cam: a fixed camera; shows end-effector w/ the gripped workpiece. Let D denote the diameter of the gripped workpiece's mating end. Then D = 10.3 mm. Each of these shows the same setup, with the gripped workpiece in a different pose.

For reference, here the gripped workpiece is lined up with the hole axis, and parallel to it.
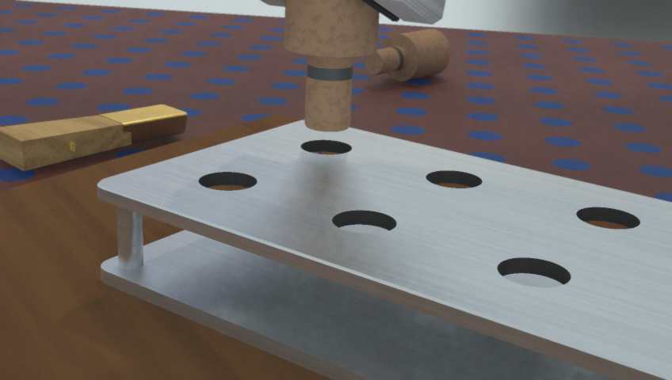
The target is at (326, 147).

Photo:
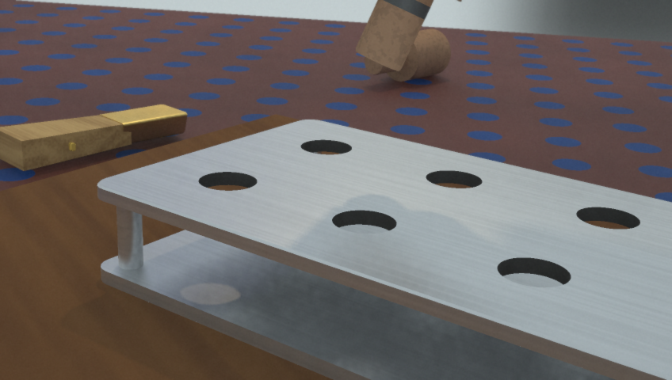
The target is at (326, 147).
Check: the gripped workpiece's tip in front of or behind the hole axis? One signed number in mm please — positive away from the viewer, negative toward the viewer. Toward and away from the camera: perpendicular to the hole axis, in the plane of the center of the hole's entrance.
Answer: -14.8
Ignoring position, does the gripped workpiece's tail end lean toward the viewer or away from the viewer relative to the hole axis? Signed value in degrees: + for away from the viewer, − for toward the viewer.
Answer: 7
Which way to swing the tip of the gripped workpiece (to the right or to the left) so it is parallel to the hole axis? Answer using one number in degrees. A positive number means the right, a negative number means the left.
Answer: 22
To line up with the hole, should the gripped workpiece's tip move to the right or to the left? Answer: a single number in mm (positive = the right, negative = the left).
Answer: -10.1
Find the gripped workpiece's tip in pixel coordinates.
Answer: (377, 61)

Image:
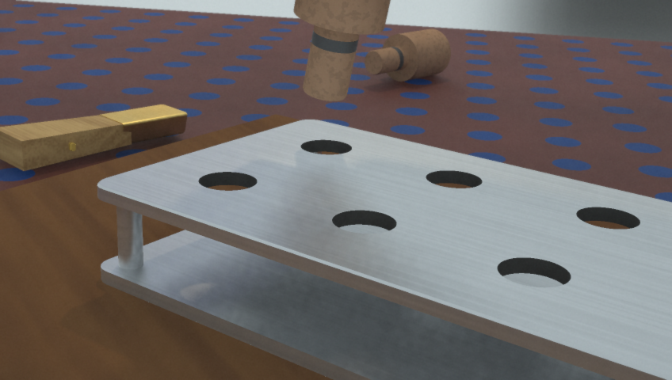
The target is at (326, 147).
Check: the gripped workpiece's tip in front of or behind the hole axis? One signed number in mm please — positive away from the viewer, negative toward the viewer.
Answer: 5.2
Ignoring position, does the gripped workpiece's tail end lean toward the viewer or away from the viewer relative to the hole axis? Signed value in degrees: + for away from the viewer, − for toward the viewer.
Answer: -7
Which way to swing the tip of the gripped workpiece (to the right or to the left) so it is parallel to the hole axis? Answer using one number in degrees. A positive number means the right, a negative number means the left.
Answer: 8
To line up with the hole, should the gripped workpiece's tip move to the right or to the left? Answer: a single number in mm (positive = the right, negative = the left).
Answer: 1.0
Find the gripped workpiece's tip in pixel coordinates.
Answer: (324, 92)

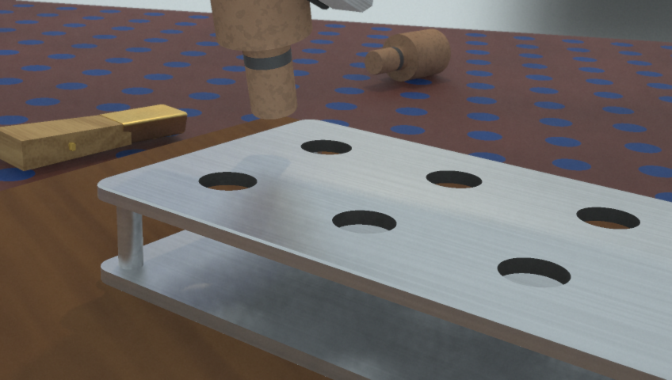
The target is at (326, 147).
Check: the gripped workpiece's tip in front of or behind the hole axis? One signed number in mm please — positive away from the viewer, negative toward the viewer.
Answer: -3.4
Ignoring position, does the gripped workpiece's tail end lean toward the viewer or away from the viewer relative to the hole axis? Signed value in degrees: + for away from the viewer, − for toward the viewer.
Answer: -10
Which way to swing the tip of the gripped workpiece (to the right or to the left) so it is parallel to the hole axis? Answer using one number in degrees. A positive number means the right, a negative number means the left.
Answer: -8
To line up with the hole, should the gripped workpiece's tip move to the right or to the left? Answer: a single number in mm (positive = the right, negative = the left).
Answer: 11.9
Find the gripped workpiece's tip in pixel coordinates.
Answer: (274, 109)

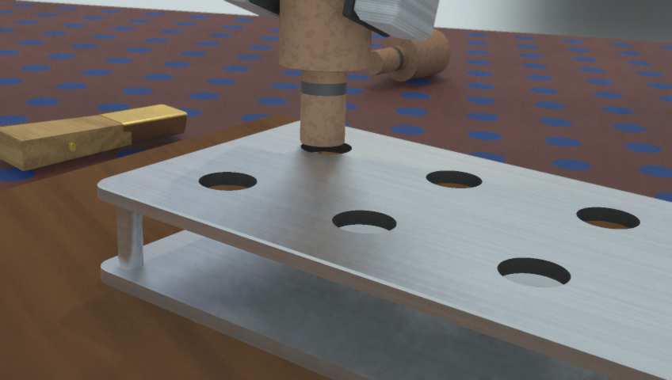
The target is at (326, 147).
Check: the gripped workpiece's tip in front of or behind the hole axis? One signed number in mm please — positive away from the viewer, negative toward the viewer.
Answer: 1.1
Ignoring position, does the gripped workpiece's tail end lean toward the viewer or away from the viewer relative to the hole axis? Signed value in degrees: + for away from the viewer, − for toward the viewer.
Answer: 4
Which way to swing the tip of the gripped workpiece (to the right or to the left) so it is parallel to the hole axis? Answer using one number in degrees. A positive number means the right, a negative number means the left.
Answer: -1
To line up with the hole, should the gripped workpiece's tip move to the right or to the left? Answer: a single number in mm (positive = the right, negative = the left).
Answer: 1.0
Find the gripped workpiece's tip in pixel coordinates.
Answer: (322, 142)

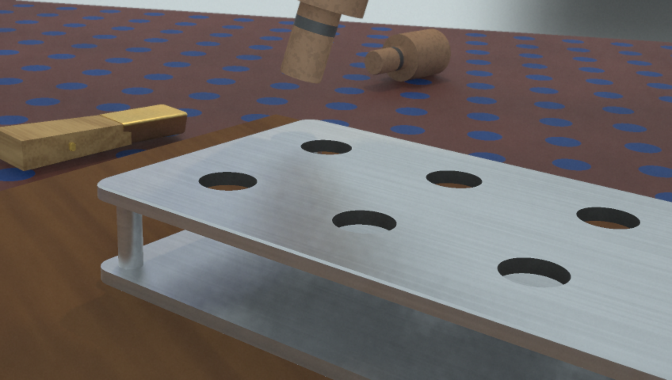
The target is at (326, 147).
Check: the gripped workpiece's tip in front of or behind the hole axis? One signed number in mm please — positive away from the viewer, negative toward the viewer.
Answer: 17.6
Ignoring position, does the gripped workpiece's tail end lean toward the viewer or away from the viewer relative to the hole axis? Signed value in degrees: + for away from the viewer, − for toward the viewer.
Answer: 4
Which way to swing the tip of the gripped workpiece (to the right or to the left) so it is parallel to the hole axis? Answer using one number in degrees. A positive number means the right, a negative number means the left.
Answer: 15
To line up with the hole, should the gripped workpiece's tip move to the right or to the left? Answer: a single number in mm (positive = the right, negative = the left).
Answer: 6.8
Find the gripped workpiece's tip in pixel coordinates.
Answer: (300, 76)

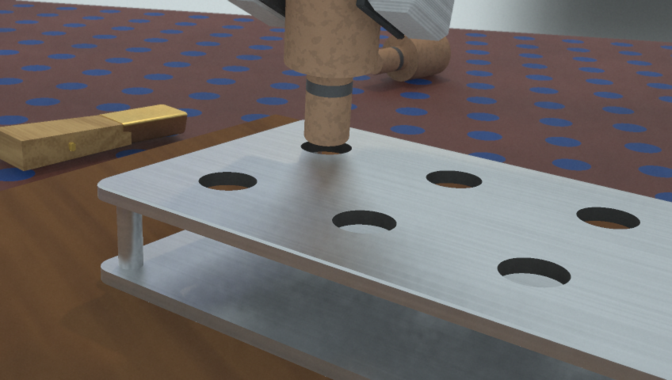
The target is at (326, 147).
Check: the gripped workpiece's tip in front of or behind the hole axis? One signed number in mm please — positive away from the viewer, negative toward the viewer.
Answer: -0.6
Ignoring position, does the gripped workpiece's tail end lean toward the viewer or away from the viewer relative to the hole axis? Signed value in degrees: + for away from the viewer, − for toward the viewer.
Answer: -7
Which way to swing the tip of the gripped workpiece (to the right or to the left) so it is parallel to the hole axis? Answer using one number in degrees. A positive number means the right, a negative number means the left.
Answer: 1
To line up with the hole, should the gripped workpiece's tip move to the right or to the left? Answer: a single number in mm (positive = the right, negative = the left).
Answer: 0.1
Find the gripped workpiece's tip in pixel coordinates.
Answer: (326, 137)

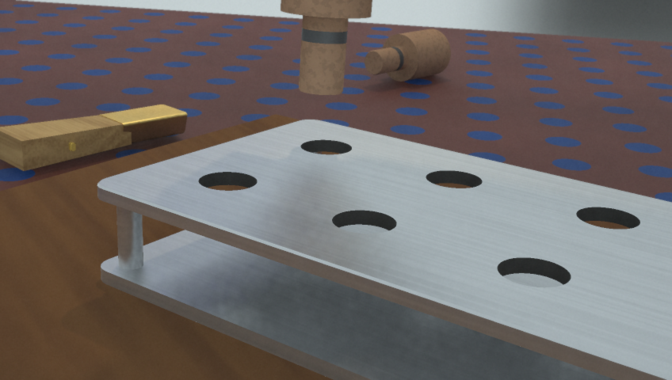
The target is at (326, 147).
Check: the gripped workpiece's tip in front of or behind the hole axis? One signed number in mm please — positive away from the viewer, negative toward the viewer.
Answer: 6.3
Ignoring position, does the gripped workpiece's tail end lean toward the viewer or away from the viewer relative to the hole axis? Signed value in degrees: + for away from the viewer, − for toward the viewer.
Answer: 3
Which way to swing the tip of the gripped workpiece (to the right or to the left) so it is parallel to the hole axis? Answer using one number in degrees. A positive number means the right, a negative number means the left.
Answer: 1
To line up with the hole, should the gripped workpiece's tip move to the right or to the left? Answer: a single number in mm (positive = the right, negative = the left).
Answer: 1.8
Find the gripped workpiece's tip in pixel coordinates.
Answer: (320, 91)
